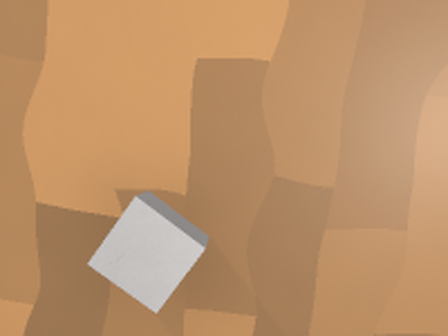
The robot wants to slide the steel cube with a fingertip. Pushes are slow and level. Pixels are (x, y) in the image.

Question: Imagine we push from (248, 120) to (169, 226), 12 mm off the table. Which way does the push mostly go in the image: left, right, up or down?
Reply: down

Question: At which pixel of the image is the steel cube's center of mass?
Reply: (152, 249)

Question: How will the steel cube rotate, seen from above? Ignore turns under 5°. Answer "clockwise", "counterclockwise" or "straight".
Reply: straight
